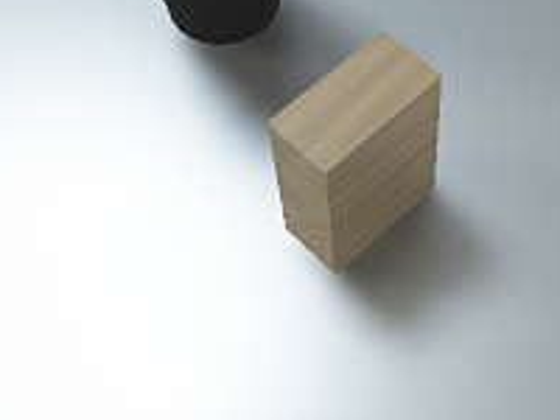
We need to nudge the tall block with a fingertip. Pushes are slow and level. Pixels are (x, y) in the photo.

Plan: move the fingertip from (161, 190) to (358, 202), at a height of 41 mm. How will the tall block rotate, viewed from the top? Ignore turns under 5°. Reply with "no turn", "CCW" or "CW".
CCW
